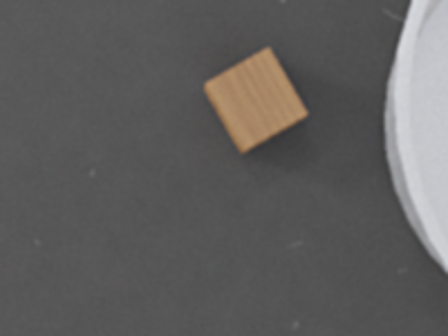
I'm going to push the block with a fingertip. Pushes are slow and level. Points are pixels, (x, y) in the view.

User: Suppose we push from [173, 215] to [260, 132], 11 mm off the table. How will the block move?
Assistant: It slides, and turns counterclockwise by about 30° (seen from above).
